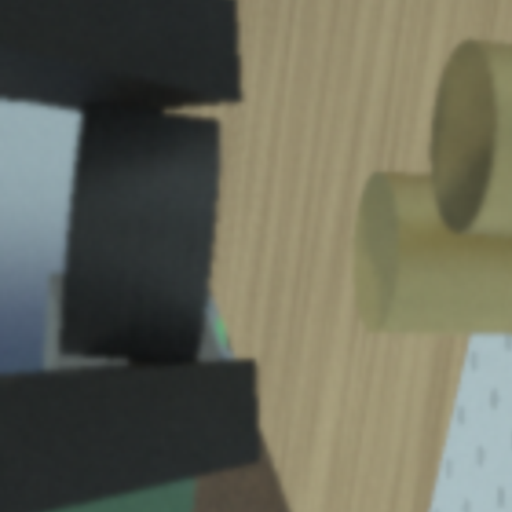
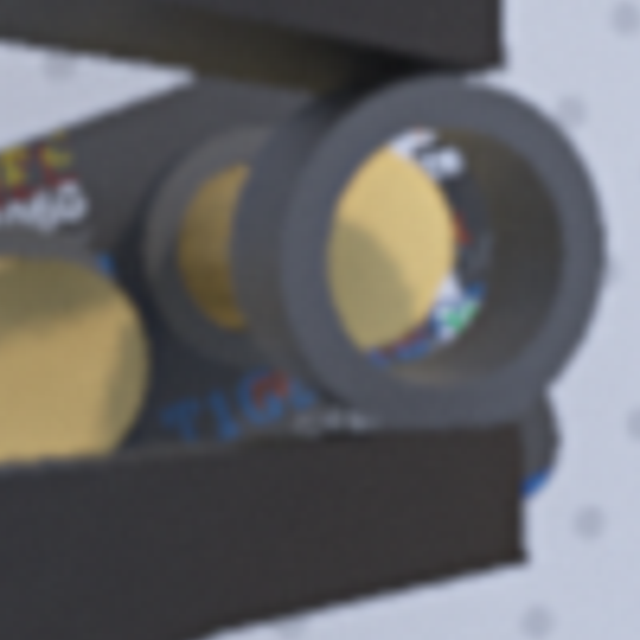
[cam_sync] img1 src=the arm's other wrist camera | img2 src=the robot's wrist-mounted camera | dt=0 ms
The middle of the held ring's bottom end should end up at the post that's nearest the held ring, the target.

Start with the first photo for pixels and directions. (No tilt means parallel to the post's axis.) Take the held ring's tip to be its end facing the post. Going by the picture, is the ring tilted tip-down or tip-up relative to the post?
tip-down

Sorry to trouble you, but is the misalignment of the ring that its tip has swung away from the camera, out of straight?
No

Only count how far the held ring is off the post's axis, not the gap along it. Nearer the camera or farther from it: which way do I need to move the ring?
Farther from it.

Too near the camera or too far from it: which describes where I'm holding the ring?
Too near the camera.
